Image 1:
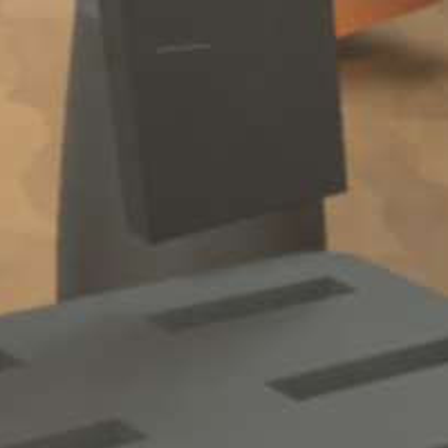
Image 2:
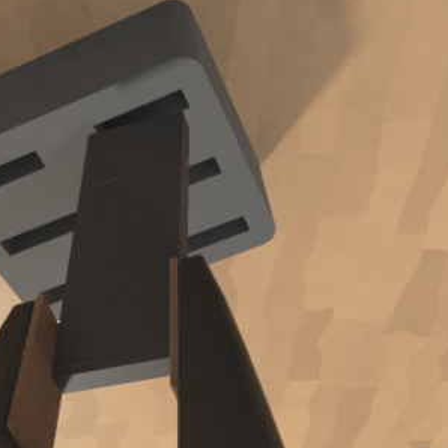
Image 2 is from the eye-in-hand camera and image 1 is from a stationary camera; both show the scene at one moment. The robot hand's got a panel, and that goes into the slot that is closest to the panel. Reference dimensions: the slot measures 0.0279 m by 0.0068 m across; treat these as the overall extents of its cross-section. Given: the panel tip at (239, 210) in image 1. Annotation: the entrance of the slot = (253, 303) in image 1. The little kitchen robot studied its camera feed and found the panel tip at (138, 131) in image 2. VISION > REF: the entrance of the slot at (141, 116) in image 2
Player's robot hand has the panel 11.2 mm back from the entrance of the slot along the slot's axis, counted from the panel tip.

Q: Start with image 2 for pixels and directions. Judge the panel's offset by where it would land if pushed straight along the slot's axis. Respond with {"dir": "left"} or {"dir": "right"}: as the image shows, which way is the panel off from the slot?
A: {"dir": "left"}
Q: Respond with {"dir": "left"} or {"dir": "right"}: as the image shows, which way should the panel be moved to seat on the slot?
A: {"dir": "right"}
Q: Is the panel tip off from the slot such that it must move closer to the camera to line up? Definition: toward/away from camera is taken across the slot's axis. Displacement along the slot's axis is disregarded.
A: No
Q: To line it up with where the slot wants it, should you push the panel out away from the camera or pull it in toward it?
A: Push out
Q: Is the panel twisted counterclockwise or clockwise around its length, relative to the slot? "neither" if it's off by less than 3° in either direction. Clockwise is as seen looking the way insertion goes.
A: Clockwise
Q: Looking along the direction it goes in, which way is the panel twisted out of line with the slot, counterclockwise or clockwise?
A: It's twisted 6° clockwise out of line.
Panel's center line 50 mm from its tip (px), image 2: (127, 259)
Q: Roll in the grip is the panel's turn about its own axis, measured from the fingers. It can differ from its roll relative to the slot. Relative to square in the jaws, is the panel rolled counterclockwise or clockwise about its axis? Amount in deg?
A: 0°
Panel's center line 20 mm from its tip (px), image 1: (223, 54)
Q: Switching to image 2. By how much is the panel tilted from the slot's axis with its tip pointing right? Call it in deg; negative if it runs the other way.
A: +6
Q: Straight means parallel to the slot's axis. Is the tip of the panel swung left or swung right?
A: It's swung right.
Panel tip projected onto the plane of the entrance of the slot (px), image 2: (137, 109)
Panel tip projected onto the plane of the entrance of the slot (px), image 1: (239, 297)
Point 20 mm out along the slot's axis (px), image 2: (144, 156)
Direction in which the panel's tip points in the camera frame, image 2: [0.03, -0.71, 0.70]
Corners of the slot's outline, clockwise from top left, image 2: (92, 126), (181, 88), (190, 107), (103, 143)
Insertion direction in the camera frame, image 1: [-0.07, 0.90, 0.42]
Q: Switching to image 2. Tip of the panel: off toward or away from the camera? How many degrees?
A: Toward, 3°
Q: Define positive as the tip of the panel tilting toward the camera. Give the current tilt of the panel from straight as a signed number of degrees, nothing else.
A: 3
